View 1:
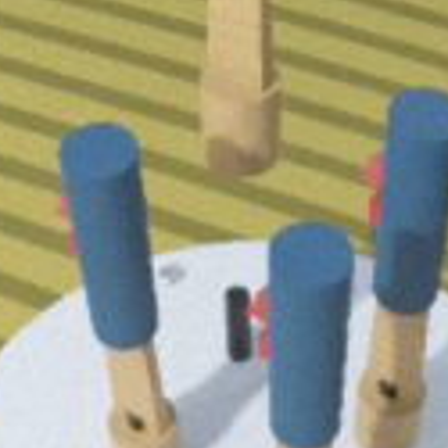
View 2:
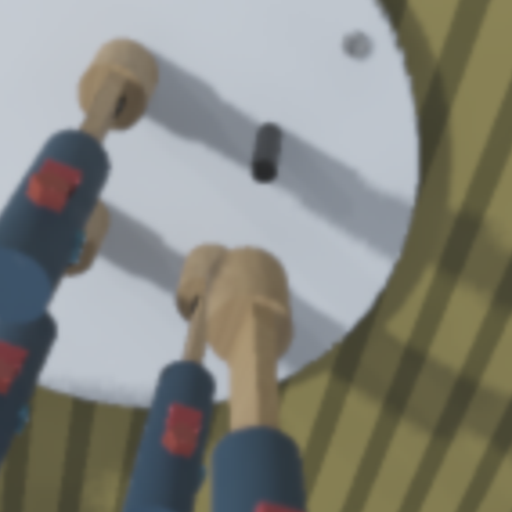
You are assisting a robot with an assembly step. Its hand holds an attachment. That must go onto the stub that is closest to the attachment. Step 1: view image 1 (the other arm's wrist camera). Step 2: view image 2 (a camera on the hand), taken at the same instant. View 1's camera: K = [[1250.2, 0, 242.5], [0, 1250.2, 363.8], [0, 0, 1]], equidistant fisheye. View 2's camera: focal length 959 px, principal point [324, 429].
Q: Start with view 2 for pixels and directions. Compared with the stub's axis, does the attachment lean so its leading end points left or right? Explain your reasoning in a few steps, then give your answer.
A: Leading end at [247, 281]
50 mm back along its center line: [256, 466]
If it were straight, that would be at [217, 470]
The difference has a component of 38.4 px right
At about 7.58 px/mm, that's 38.4 / 7.58 = 5.1 mm
Its tail end leans asin(5.1 / 50) = 6° that way, so its leading end points left
Final answer: left
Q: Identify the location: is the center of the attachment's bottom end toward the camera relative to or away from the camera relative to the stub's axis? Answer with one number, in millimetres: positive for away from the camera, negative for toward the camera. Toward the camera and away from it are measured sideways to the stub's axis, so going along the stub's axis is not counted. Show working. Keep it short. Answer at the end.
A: View 2: leading end at [247, 281], stub at [263, 172]
View 1: leading end at [241, 154], stub at [236, 294]
Let g be the gap along the axis, d the offset away from view 2's camera, and s the offset to the right in view 2
s ≈ 0.4 mm
In view 2 it looks 18.5 mm out along the axis: 0.4 g + 0.91 d = 18.5
In view 1 it looks 25.1 mm out along the axis: 0.61 g - 0.31 d + 0.73 s = 25.1
Solving: g = 41.7 mm, d = 2.0 mm
Final answer: 2.0
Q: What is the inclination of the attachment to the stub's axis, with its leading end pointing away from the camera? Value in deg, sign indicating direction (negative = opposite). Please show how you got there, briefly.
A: If it were straight, the attachment would be seen about 30° from end-on
It's seen about 29° from end-on
Its tail end leans 30 - 29 = 1° toward the camera, so its leading end points away from the camera
Final answer: 1
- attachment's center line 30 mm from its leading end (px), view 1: [239, 14]
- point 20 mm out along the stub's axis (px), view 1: [234, 230]
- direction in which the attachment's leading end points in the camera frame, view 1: [0.01, 0.65, 0.76]
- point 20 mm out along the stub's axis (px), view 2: [256, 215]
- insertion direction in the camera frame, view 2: [0.02, -0.62, 0.78]
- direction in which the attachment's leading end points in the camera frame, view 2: [-0.09, -0.61, 0.79]
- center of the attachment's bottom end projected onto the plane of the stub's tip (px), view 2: [263, 181]
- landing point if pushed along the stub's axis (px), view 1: [246, 295]
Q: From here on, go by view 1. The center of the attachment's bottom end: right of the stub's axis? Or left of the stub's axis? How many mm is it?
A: right, 2.0 mm
